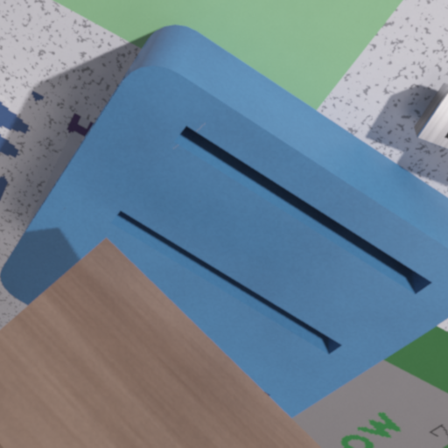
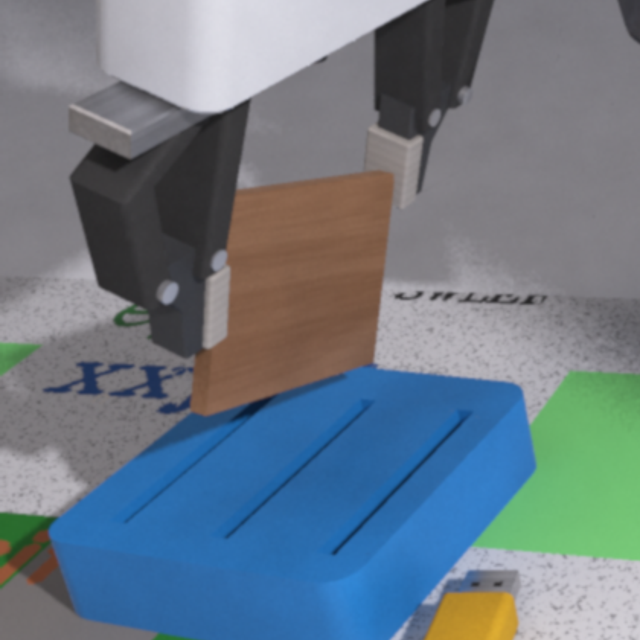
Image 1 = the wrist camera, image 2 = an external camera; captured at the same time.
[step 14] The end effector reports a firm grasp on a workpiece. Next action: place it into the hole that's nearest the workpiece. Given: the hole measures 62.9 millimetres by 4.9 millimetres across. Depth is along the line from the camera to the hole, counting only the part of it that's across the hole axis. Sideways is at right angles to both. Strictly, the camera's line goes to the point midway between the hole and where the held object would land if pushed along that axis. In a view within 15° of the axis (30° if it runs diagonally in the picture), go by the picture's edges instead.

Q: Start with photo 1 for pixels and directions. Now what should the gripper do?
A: Swing the workpiece's back end 11° to the right and 17° away from the viewer, pivoting on its leading end. Roll it 3° anticlockwise, as seen from its back end. Move the workpiece 2 mm to the right and 2 mm away from the viewer. Then push it straight in.
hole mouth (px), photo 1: (228,285)
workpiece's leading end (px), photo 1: (209,349)
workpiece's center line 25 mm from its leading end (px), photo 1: (166,435)
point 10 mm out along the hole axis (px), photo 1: (223,318)
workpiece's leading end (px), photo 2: (288,385)
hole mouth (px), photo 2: (298,464)
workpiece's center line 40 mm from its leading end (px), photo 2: (305,220)
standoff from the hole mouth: 20 mm
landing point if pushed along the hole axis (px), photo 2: (307,458)
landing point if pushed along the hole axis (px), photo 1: (221,277)
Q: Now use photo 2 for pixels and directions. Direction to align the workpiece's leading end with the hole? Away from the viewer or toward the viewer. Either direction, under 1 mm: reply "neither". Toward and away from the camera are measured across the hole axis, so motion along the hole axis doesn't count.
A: toward
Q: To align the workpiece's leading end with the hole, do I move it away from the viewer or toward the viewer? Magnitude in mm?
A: toward, 1 mm
